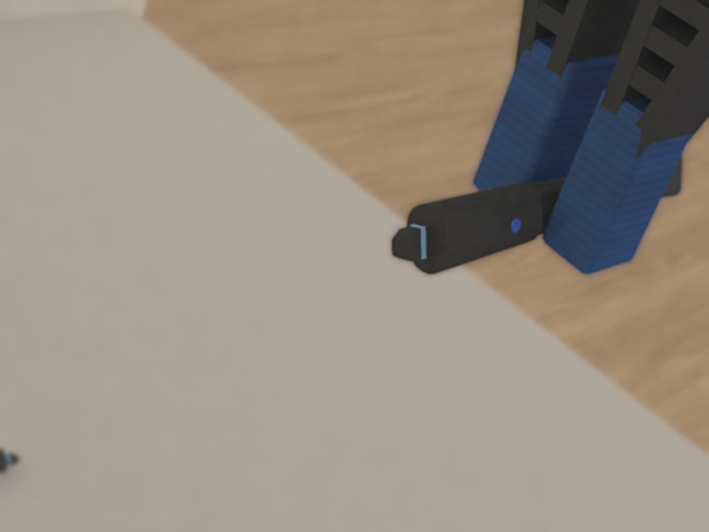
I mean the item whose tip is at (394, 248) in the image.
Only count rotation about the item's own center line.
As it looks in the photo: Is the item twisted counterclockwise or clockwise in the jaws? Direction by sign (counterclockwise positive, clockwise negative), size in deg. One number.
25

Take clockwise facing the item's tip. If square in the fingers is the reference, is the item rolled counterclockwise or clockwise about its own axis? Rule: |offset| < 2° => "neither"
Counterclockwise

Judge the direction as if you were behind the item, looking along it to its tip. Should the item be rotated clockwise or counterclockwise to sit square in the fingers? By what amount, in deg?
25° counterclockwise

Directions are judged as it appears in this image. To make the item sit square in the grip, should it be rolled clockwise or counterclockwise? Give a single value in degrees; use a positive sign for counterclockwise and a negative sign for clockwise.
-25
